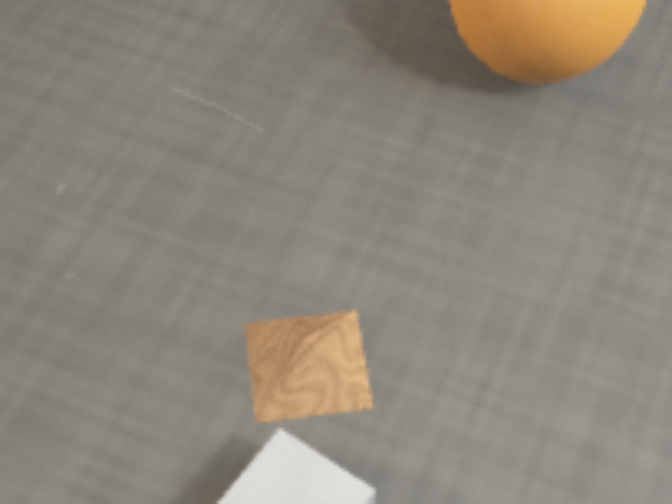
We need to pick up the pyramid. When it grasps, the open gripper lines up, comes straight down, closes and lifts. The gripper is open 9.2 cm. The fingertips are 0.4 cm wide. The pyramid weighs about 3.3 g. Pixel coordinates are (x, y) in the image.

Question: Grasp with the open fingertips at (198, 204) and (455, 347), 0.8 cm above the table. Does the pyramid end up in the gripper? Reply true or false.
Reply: false
